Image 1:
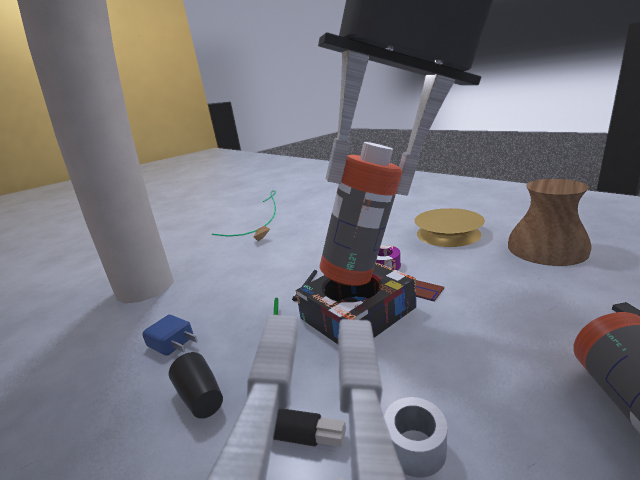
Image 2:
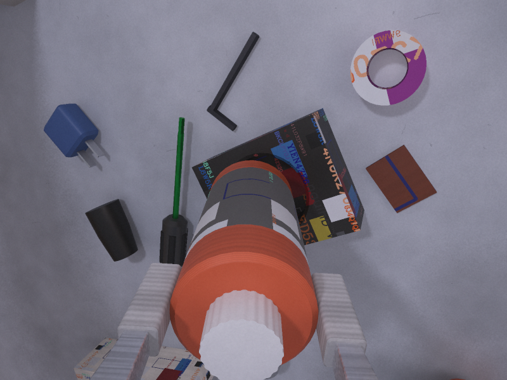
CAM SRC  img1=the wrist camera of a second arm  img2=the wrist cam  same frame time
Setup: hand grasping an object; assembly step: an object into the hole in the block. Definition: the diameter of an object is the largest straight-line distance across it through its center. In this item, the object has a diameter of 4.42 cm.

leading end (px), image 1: (344, 273)
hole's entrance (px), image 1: (351, 285)
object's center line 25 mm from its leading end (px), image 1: (351, 246)
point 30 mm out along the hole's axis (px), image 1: (348, 253)
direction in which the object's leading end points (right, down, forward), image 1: [-0.21, 0.91, 0.35]
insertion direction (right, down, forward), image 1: [0.12, 0.91, 0.41]
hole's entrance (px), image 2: (264, 196)
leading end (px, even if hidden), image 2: (251, 198)
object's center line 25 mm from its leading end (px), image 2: (249, 218)
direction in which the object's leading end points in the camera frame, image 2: [0.02, -0.35, 0.93]
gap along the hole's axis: 11.3 mm
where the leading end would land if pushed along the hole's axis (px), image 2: (258, 192)
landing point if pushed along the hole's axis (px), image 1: (345, 285)

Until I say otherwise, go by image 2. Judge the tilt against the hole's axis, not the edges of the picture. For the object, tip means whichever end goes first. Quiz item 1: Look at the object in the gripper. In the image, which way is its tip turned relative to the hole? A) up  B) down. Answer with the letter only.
A

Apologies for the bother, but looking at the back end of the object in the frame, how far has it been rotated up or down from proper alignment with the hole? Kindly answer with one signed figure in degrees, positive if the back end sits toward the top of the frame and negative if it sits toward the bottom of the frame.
-2°

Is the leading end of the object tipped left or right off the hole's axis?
left

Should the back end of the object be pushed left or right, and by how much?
Left, 19°

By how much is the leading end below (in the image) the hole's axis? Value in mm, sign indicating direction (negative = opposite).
-2.4

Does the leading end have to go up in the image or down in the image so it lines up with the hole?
down
